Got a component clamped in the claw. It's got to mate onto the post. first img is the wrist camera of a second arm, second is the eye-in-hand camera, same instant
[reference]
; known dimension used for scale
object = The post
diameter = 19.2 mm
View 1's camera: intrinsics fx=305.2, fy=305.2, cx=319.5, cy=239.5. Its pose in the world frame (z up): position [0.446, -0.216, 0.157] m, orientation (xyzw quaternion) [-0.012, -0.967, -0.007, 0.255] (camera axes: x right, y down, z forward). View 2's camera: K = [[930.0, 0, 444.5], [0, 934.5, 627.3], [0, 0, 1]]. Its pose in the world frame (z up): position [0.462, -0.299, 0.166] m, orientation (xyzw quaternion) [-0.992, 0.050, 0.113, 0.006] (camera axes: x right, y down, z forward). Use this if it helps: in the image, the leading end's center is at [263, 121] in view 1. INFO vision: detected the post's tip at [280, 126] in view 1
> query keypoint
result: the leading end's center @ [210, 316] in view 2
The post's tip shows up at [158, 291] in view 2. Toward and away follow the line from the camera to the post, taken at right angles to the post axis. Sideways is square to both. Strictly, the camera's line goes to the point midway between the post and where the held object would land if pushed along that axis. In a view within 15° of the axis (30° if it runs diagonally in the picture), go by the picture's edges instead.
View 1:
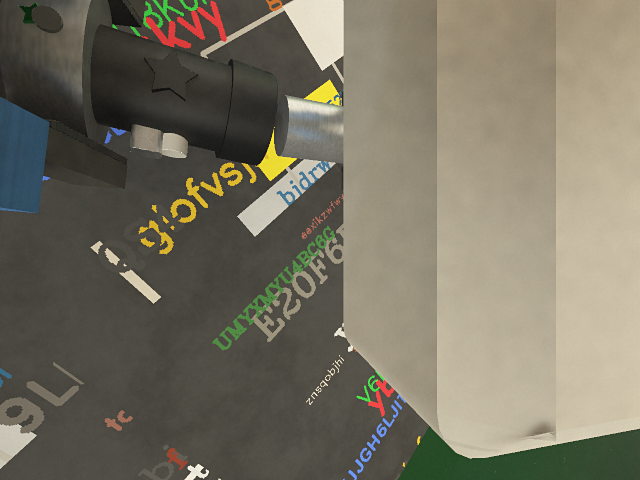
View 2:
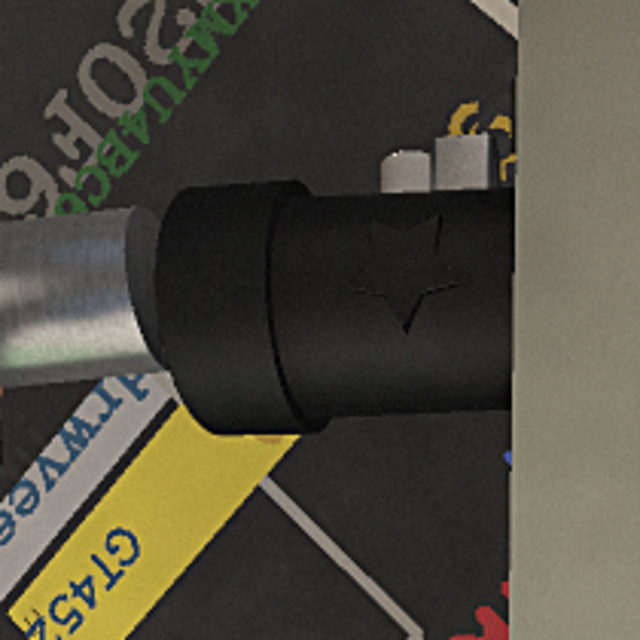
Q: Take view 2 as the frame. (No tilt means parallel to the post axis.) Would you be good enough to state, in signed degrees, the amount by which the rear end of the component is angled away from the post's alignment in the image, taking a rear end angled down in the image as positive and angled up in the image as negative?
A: +3°
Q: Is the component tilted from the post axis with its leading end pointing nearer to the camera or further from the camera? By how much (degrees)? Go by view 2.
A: 6 deg further
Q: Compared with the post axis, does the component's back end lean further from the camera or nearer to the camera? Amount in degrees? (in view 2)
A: 6 deg nearer
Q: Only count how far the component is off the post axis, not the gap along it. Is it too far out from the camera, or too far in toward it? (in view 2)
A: Too far out from the camera, 3 mm.
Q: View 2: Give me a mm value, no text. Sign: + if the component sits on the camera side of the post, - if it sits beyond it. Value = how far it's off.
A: -3
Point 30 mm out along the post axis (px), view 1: [181, 111]
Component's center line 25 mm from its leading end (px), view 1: [182, 99]
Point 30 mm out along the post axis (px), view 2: [398, 265]
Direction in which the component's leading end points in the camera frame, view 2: [-0.98, -0.02, 0.18]
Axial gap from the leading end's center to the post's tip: 5 mm
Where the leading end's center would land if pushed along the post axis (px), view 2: [172, 320]
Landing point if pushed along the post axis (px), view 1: [277, 123]
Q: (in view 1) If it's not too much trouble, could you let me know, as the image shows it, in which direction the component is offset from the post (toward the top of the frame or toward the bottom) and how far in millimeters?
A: Toward the top of the frame, 1 mm
